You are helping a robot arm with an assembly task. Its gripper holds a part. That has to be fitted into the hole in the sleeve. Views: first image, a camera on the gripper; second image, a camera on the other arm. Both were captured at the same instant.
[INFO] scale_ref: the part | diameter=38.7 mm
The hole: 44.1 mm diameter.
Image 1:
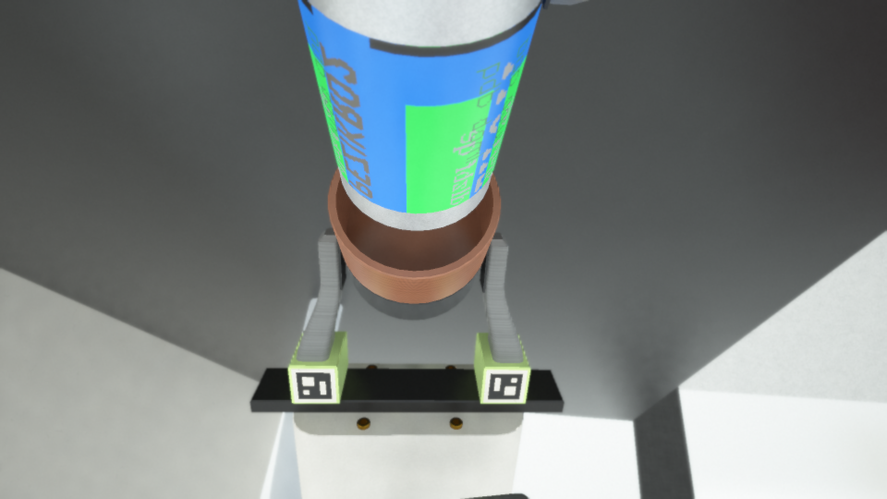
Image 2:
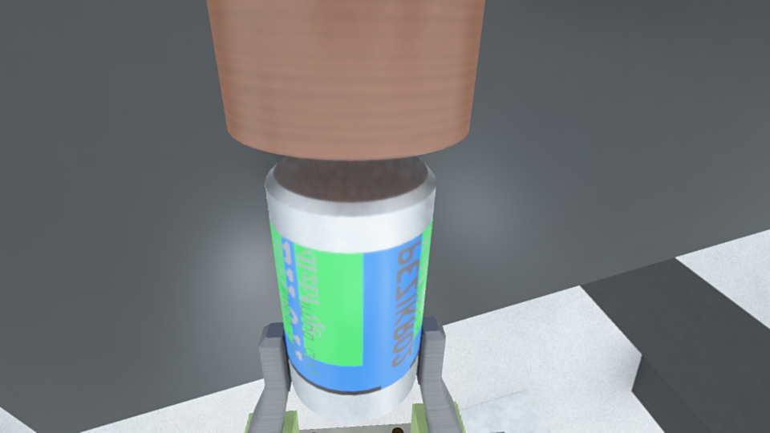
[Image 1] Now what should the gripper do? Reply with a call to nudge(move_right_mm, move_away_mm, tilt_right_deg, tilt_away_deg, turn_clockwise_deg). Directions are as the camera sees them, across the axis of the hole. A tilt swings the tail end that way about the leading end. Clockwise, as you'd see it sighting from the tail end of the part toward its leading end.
nudge(0.0, -2.4, 0, -2, 0)
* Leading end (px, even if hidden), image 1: (416, 168)
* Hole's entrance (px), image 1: (415, 197)
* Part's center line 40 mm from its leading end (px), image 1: (419, 35)
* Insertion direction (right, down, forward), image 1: [-0.07, 0.39, 0.92]
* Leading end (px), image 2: (352, 167)
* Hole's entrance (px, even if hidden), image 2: (351, 123)
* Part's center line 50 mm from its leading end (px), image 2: (354, 327)
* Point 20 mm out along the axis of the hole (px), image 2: (352, 209)
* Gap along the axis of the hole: 11 mm
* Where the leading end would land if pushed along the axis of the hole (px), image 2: (351, 120)
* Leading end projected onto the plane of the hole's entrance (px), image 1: (415, 189)
